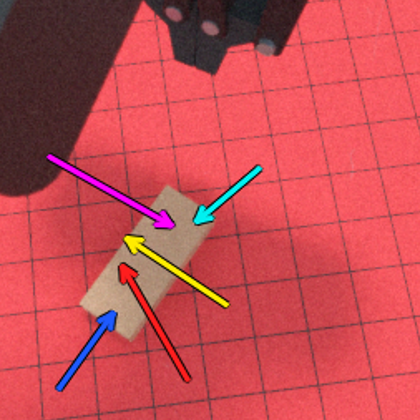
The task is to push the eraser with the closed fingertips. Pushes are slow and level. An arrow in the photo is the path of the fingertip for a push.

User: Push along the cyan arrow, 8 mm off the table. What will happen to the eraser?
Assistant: It slides along with almost no turn.
